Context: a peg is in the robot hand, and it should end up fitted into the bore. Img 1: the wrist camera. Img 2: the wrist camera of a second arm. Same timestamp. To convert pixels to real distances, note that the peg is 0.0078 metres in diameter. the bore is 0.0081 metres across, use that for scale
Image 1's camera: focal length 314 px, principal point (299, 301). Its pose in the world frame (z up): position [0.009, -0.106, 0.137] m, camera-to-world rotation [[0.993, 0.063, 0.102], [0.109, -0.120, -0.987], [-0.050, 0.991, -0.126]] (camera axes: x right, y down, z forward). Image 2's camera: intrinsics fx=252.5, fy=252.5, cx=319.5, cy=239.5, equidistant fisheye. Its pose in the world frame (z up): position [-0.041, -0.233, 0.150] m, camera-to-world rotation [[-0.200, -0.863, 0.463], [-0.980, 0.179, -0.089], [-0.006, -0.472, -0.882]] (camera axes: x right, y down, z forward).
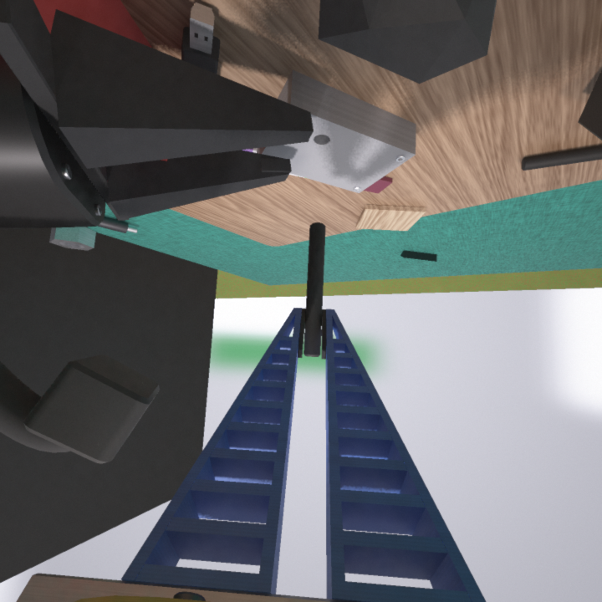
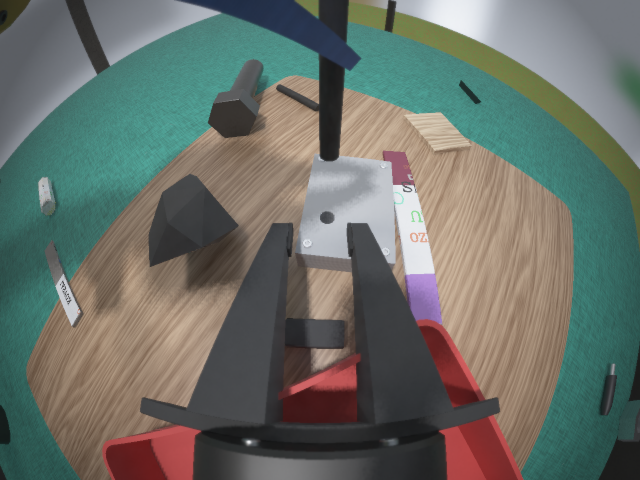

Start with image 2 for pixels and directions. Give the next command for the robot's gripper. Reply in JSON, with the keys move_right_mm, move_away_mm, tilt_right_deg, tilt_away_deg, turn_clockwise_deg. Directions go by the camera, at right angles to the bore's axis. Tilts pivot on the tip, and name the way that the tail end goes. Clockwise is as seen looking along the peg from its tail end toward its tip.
{"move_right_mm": 0.0, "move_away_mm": 0.0, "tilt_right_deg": 0, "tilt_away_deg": 0, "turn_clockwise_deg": 0}
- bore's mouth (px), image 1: (321, 140)
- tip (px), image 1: (317, 224)
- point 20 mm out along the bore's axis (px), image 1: (319, 177)
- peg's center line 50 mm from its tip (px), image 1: (313, 327)
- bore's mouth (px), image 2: (327, 217)
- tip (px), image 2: (329, 156)
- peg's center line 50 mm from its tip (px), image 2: (332, 31)
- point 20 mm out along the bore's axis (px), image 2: (328, 194)
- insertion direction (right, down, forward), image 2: [0.01, 0.47, 0.88]
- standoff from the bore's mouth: 44.3 mm
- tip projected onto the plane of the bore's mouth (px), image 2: (327, 217)
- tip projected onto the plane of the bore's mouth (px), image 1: (321, 140)
